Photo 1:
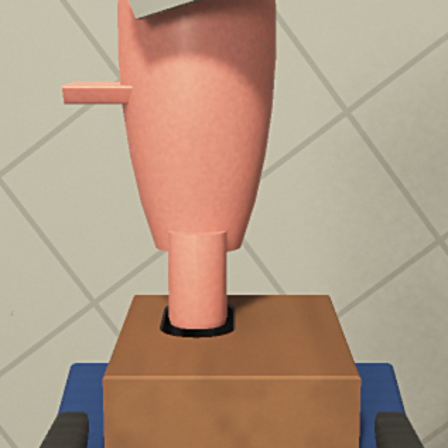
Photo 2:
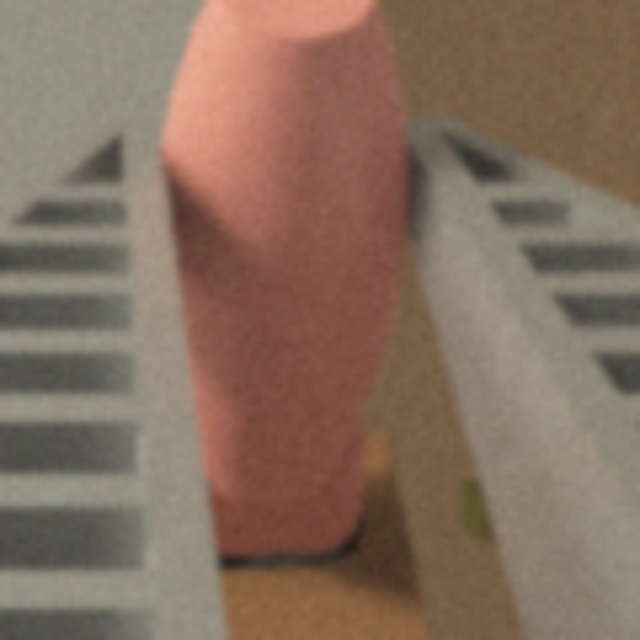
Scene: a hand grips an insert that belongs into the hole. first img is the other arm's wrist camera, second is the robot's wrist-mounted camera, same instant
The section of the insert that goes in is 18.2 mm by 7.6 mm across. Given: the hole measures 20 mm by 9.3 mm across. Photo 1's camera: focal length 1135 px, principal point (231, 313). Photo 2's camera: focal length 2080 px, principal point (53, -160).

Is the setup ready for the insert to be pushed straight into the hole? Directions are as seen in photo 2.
Yes. It's lined up and straight, so guide it straight in.
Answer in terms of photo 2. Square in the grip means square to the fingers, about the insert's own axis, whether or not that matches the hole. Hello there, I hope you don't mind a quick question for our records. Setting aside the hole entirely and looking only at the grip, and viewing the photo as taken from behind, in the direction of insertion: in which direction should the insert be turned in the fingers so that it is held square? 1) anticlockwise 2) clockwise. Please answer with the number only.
2
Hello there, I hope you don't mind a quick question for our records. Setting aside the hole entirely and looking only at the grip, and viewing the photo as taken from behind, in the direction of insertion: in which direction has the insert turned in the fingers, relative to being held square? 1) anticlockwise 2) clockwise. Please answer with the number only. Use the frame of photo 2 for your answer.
1
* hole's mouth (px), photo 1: (198, 318)
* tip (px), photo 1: (199, 313)
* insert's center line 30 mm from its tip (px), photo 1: (197, 86)
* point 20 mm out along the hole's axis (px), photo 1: (197, 169)
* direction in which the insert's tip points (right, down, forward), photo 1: [0.00, 0.97, 0.24]
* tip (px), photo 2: (259, 520)
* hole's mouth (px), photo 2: (252, 524)
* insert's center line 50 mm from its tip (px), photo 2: (286, 121)
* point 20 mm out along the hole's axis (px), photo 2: (262, 380)
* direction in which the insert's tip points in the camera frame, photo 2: [0.01, 0.82, 0.57]
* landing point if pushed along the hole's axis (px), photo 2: (259, 524)
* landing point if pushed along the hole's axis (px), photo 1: (199, 317)
